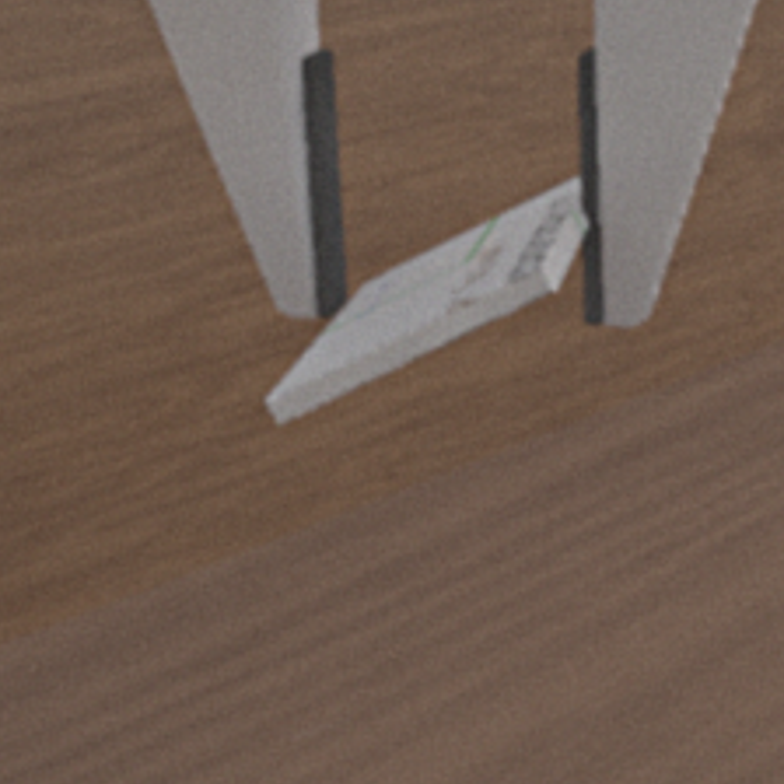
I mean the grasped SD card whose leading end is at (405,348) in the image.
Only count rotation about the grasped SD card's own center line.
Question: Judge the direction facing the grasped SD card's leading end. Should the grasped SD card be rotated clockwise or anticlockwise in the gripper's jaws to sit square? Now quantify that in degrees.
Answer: clockwise, 27°
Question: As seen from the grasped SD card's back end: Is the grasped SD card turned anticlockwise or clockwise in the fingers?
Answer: clockwise
